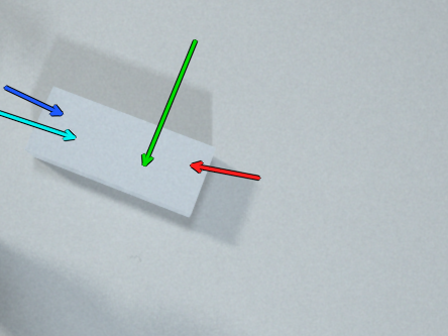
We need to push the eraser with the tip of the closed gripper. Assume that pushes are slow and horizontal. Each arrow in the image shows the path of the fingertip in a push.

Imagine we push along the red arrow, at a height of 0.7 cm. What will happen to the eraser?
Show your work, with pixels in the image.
The push goes from (258, 178) to (192, 165).
In the image, it goes mostly left.
The center of mass is at (121, 152).
The push's line passes through the center of mass.
Pushing left, through the center of mass, slides it with almost no turn.
Answer: It slides along with almost no turn.
